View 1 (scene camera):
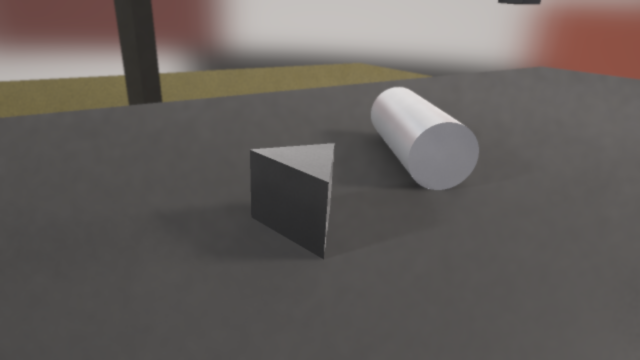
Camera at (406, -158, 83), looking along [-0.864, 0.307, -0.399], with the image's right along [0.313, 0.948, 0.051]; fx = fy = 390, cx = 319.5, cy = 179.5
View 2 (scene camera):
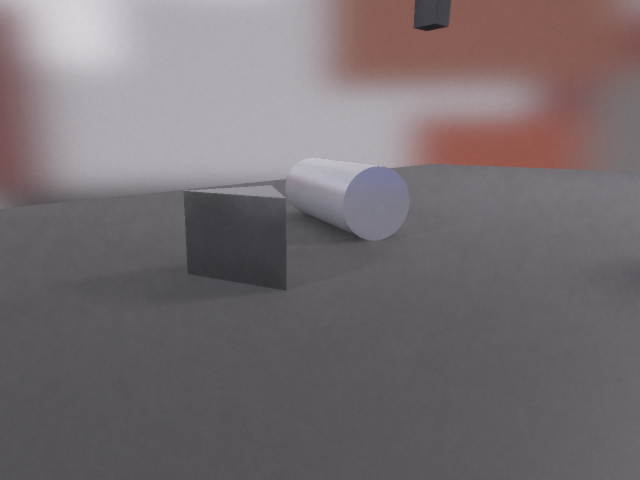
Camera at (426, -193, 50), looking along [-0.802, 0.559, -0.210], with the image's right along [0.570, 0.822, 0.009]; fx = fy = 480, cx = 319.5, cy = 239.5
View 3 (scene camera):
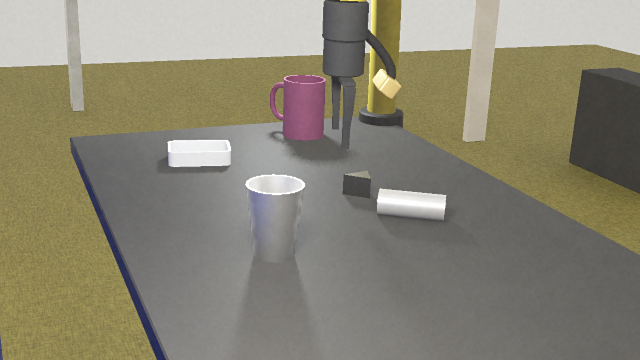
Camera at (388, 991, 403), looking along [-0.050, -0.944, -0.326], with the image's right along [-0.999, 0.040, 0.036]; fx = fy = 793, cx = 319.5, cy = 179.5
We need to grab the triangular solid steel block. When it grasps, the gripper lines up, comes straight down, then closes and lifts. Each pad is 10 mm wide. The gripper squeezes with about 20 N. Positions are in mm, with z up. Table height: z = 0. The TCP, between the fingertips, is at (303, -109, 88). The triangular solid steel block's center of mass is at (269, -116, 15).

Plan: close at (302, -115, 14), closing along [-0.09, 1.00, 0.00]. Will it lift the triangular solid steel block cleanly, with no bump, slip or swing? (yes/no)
no
